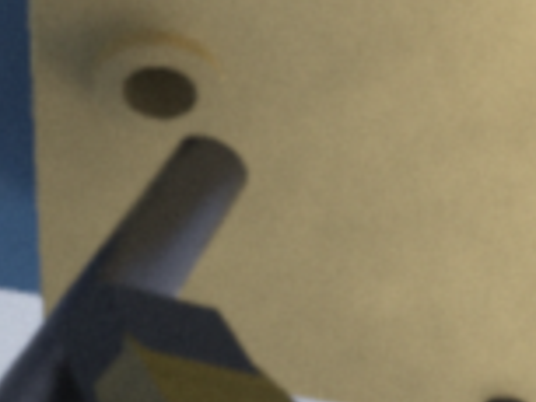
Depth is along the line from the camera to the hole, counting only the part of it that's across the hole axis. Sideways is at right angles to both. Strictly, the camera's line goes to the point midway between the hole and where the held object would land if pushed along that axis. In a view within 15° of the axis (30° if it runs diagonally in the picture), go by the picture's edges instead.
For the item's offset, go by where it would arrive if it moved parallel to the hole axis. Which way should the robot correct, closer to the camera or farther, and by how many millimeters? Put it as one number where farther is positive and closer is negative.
-4.6 mm

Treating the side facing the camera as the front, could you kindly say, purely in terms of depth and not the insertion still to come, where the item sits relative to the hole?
Behind it

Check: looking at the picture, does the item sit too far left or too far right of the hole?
Too far right

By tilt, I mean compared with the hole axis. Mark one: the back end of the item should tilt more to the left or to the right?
right

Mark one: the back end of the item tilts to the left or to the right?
left

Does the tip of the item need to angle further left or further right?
Further left

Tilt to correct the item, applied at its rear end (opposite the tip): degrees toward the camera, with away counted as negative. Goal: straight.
-11°

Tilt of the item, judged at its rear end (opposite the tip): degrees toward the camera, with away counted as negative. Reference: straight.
11°

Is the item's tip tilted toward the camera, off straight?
No.
